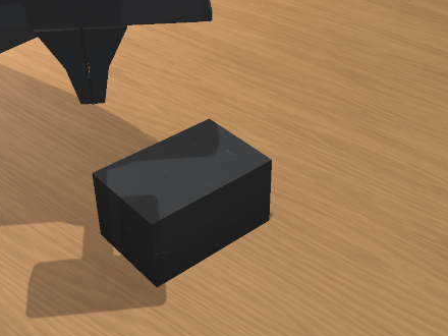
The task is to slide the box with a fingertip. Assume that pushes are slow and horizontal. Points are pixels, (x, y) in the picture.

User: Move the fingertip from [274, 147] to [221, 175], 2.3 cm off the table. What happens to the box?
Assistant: It slides along with almost no turn.
